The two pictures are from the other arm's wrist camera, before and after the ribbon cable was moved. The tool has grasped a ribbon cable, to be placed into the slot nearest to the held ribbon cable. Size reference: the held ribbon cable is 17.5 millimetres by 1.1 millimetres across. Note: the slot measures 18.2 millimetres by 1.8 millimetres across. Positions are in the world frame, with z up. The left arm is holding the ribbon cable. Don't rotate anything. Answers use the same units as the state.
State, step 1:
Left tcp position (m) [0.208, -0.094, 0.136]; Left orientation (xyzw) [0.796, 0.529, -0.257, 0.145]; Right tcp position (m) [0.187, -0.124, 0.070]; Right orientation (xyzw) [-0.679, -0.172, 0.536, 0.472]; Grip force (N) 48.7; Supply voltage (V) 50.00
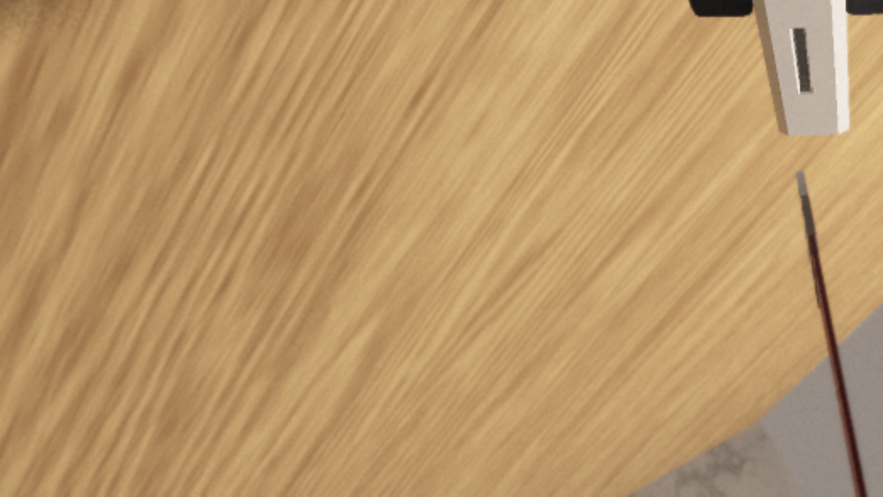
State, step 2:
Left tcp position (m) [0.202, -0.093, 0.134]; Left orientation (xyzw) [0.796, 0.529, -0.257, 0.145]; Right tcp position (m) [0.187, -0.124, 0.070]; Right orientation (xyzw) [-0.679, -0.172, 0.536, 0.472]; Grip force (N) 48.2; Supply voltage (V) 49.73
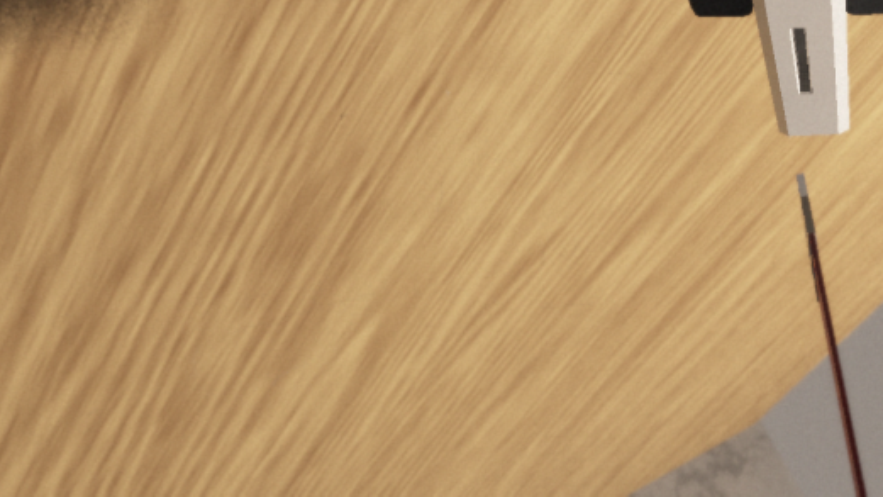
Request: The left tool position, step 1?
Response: [0.208, -0.094, 0.136]
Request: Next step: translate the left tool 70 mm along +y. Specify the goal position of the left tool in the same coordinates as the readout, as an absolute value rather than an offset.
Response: [0.202, -0.023, 0.134]
